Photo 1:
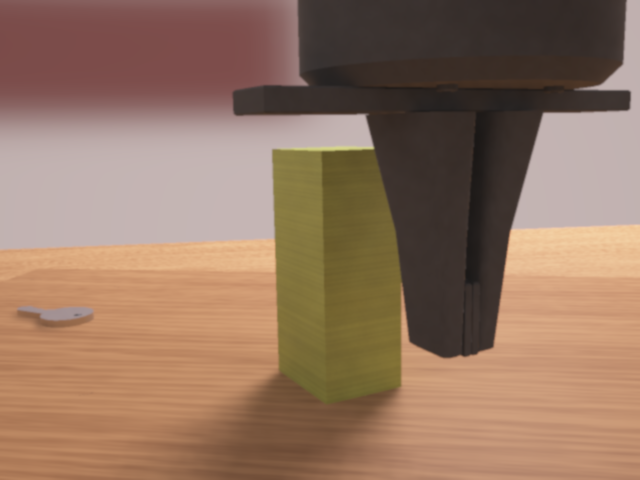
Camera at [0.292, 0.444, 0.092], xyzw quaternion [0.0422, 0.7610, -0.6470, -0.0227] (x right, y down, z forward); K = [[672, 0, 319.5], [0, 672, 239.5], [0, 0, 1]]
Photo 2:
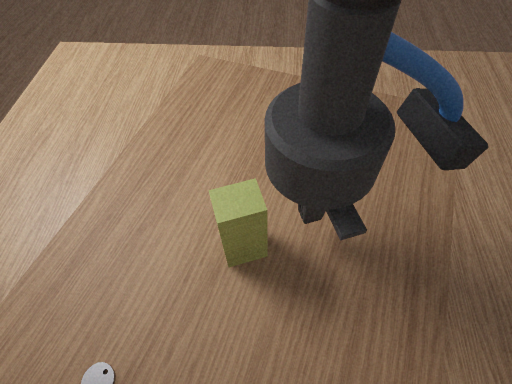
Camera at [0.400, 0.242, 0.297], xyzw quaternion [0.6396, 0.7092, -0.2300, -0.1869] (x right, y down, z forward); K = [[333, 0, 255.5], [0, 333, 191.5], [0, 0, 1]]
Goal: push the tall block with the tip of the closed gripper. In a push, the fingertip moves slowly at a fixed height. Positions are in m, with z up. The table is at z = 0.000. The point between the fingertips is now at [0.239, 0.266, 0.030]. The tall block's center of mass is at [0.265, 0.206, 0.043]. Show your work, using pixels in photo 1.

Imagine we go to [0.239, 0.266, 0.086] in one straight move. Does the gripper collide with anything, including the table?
Path of the gripper's tip: [450, 347] to [452, 147]
Height above the table: 0.030 m to 0.086 m
Nothing is in the way.
Answer: No.
